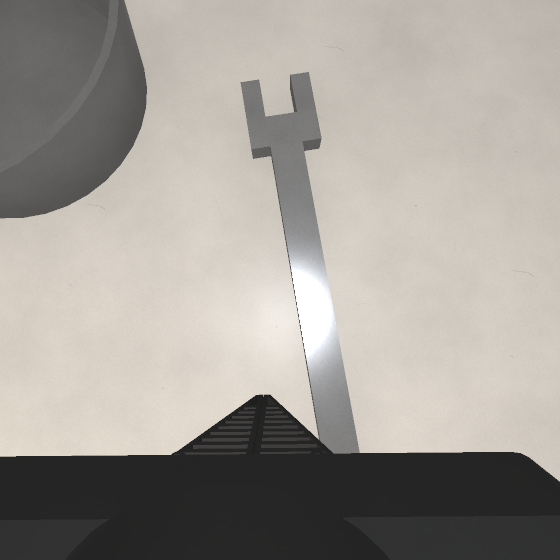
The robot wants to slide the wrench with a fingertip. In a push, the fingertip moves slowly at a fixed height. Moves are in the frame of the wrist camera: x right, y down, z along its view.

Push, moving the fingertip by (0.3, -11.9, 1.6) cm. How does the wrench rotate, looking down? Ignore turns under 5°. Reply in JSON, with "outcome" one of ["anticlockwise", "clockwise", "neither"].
{"outcome": "neither"}

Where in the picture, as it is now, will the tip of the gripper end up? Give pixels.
(270, 151)
